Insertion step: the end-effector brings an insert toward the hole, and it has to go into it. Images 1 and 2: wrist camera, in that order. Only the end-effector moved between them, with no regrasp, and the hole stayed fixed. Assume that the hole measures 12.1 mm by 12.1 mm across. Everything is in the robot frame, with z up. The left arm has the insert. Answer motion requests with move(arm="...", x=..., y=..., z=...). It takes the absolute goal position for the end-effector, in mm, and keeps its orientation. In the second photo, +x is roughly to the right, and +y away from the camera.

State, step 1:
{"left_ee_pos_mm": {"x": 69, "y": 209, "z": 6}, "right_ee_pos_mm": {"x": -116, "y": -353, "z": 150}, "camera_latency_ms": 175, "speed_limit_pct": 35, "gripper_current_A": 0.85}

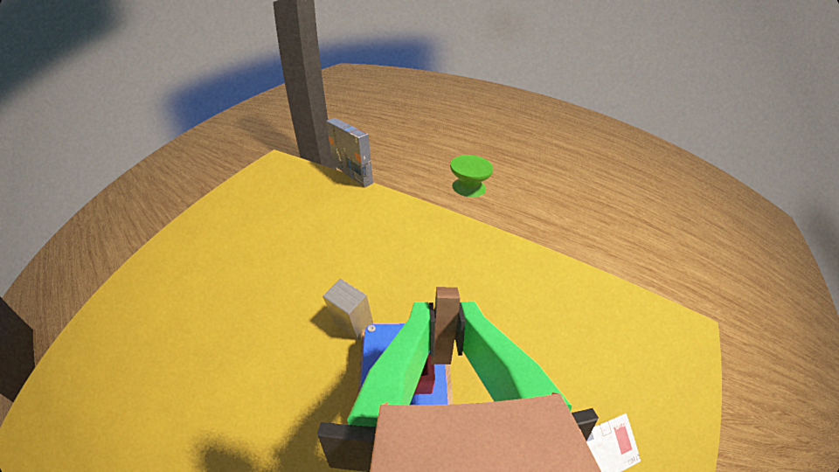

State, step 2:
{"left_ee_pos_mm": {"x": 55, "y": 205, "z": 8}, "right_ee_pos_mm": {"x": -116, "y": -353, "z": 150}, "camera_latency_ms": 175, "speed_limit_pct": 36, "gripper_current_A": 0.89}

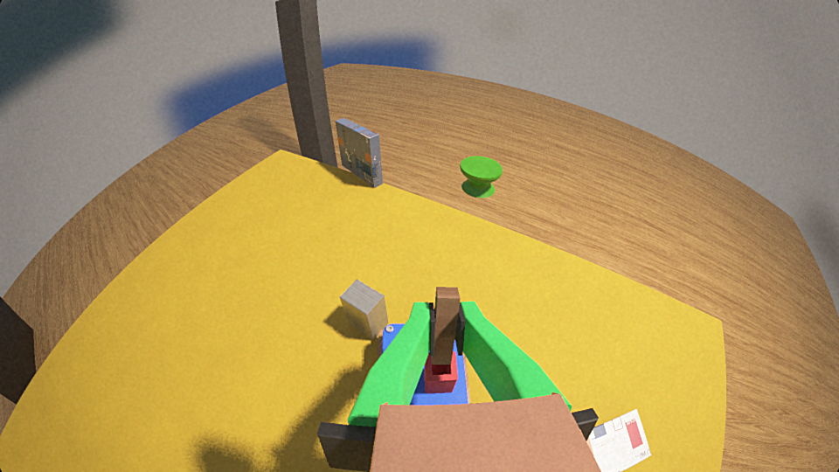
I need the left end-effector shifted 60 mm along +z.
move(arm="left", x=55, y=205, z=68)
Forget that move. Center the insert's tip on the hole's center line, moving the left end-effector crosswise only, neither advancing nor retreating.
move(arm="left", x=56, y=205, z=8)
